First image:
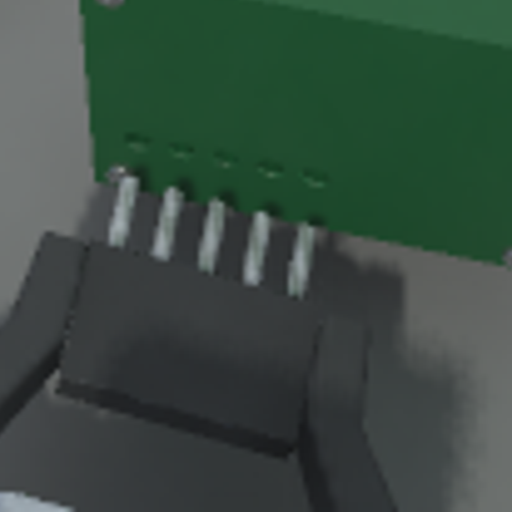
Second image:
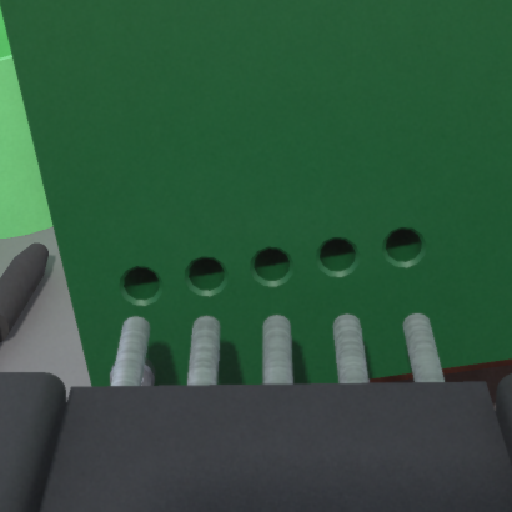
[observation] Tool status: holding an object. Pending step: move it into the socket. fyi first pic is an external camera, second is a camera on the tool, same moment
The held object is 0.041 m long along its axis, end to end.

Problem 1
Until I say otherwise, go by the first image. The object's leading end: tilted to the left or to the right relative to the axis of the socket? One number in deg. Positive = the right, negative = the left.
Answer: -1

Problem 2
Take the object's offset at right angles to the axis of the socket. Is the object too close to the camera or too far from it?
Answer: Too far

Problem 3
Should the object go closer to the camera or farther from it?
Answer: Closer

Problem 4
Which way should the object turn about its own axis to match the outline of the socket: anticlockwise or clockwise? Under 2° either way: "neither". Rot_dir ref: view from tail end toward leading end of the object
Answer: anticlockwise

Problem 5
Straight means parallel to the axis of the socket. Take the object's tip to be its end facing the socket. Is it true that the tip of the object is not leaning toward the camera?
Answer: No
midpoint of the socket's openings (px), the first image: [226, 159]
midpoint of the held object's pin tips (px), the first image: [218, 204]
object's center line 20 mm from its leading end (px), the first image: [197, 306]
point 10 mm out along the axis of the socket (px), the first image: [215, 206]
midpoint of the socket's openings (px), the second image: [271, 266]
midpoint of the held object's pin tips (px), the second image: [276, 326]
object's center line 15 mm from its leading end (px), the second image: [279, 419]
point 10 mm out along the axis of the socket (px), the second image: [271, 310]
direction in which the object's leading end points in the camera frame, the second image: [-0.02, -0.36, 0.93]
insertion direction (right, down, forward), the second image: [0.00, -0.26, 0.96]
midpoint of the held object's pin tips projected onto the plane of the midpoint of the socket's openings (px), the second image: [277, 294]
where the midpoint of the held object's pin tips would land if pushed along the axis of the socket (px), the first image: [226, 170]

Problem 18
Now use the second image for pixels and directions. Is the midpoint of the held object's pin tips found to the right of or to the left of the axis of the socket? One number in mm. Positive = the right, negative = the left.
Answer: 0.7
